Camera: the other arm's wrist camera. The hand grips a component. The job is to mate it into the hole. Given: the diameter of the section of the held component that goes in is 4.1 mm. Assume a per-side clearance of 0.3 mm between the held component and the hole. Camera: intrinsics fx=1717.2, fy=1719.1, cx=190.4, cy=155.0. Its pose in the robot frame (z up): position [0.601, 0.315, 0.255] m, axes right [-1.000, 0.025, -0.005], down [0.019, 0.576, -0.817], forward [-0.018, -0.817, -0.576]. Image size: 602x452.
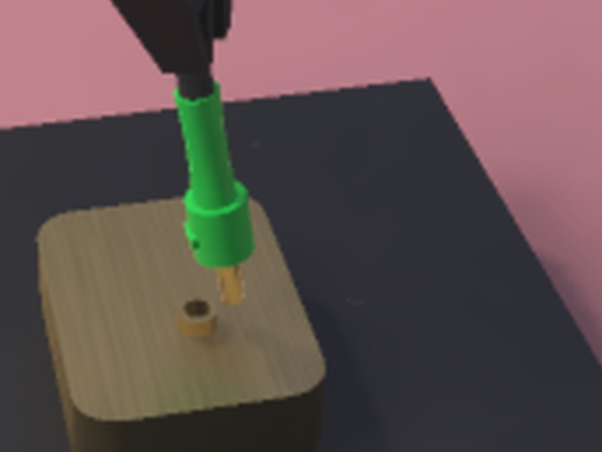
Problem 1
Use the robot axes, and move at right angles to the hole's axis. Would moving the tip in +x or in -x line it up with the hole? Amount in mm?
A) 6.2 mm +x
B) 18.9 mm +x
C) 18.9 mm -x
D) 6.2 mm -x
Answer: A
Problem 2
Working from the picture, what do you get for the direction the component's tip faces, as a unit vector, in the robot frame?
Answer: [-0.14, 0.04, -0.99]
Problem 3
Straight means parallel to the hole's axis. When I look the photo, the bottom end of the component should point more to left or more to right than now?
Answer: left
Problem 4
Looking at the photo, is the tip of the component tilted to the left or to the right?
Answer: To the right.
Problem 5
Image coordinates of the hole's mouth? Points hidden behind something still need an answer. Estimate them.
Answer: (196, 308)
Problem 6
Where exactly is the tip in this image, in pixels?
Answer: (232, 297)
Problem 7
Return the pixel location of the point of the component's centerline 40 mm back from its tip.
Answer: (198, 101)
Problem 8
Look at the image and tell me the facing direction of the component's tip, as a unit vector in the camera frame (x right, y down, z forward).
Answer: [0.15, 0.83, 0.54]
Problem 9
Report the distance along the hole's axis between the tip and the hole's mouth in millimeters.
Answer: 1.8 mm
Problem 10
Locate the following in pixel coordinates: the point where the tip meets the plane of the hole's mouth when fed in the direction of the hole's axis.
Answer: (232, 305)
